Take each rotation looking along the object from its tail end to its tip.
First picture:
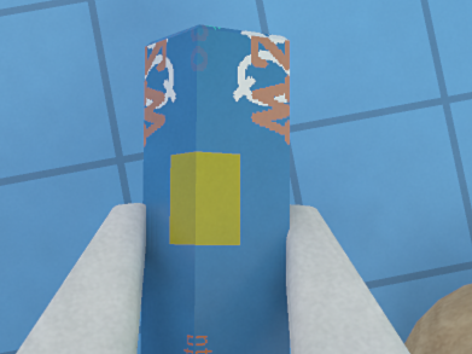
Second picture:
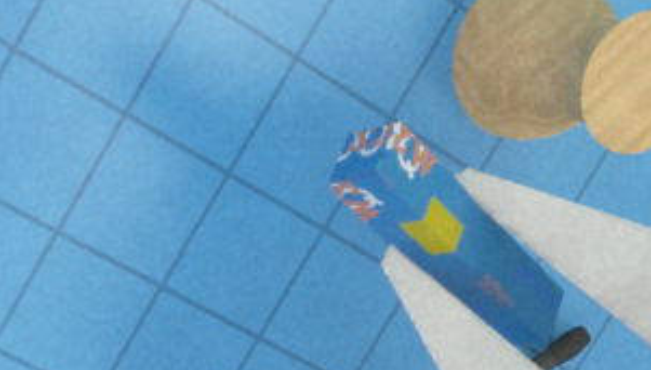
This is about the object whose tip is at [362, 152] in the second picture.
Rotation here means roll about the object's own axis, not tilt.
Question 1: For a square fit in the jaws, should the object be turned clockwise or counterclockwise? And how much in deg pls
Counterclockwise, 32°
